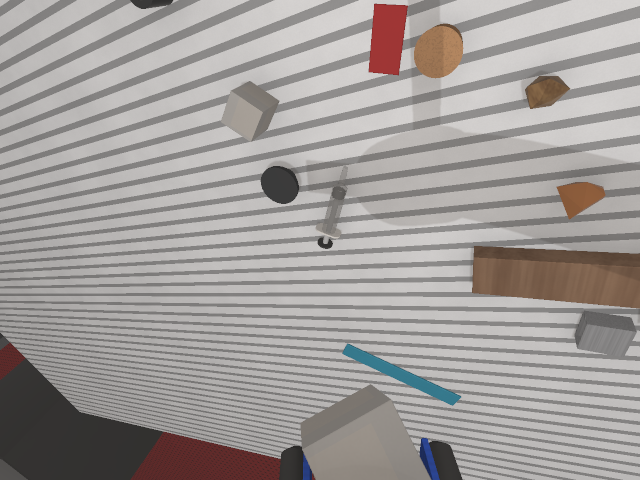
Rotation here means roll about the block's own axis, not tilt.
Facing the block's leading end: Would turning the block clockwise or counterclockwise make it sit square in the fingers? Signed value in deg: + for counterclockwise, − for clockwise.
24
